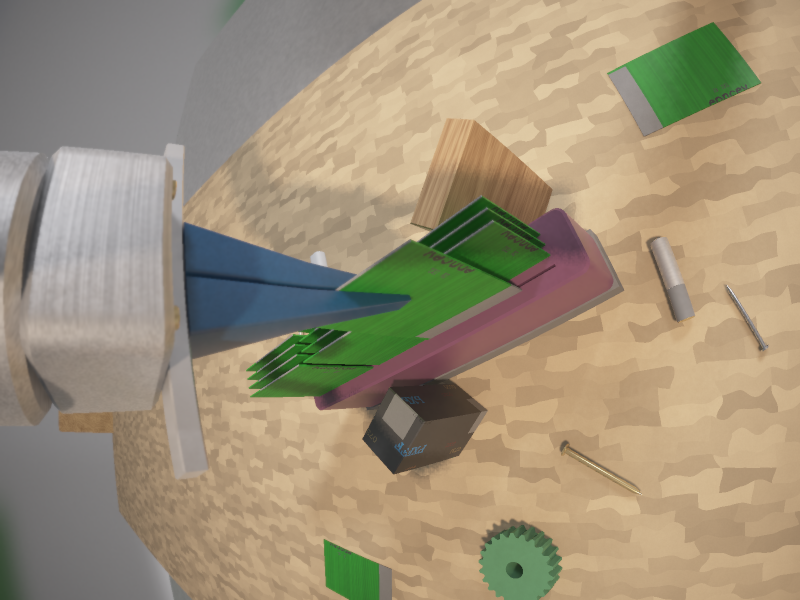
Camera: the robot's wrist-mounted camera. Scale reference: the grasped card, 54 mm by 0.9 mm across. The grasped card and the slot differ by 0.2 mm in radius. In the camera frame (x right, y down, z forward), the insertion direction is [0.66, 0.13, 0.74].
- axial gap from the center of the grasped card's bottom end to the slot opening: 2 mm
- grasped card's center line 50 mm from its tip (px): (411, 302)
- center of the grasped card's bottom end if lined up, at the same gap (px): (502, 293)
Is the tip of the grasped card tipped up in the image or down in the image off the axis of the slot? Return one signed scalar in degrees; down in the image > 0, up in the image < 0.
+1
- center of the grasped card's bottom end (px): (472, 316)
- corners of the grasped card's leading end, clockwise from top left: (429, 337), (519, 290), (519, 292), (430, 338)
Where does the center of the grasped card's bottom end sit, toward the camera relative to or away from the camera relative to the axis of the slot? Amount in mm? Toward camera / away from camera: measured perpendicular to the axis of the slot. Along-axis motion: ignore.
away, 13 mm
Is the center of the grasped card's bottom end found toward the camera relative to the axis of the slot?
no
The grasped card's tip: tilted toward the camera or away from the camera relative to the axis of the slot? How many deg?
away, 5°
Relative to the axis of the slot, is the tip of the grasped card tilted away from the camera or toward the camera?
away
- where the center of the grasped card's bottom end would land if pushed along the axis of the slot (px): (475, 316)
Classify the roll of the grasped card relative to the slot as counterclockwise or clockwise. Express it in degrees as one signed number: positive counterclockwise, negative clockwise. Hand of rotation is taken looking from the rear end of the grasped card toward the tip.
0
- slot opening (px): (505, 294)
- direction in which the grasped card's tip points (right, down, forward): [0.60, 0.14, 0.79]
